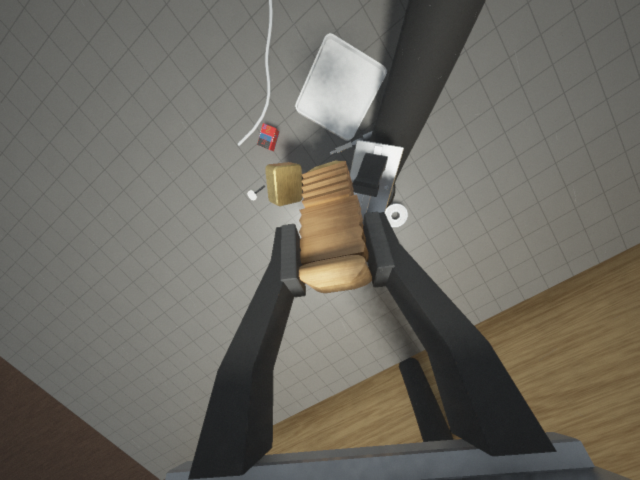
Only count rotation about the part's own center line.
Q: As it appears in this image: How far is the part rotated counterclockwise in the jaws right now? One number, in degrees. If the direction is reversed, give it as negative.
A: +13
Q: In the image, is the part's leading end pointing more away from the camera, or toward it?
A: away
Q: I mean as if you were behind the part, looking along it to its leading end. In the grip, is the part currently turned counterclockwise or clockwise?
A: counterclockwise
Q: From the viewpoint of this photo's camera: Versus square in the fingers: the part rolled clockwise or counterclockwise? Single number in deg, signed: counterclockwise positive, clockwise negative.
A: +13
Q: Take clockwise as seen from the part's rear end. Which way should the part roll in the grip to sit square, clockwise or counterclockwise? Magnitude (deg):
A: clockwise, 13°
